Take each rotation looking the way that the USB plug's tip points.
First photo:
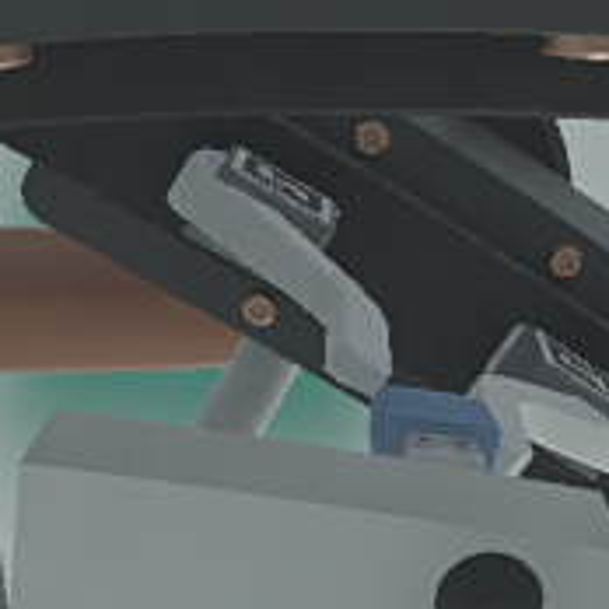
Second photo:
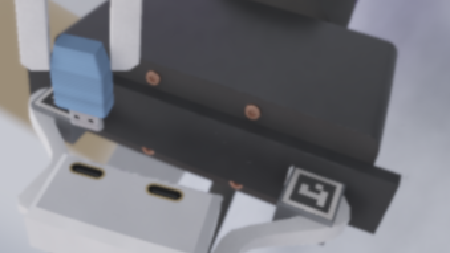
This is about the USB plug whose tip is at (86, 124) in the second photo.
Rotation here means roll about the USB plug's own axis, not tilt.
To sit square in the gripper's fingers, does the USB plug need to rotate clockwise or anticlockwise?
anticlockwise
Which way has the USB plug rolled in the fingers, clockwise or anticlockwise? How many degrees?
24° clockwise
